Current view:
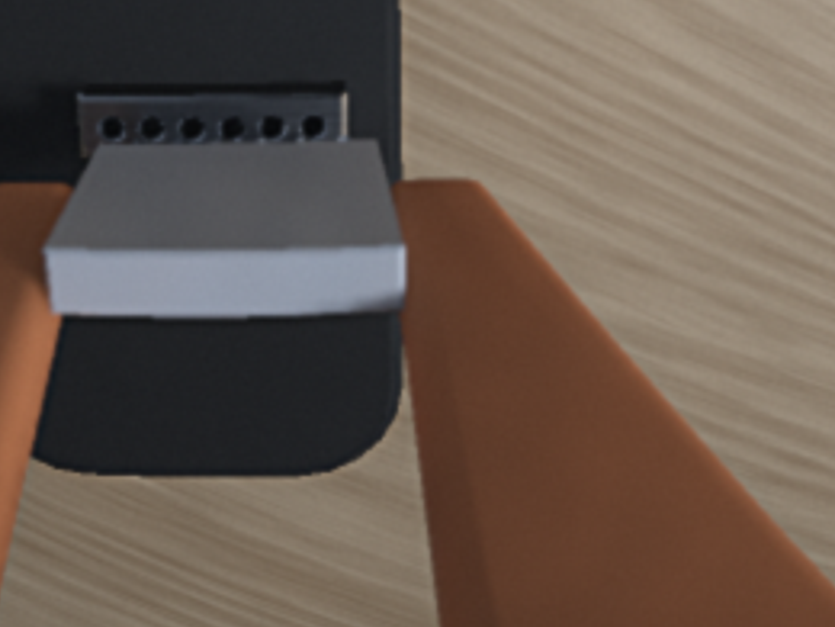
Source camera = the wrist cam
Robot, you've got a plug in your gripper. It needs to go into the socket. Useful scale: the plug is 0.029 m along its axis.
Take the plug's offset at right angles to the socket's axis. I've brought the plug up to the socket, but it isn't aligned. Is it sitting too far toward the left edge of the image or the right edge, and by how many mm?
The right edge, 2.8 mm

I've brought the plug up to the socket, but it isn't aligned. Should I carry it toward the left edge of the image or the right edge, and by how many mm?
The left edge, 2.8 mm
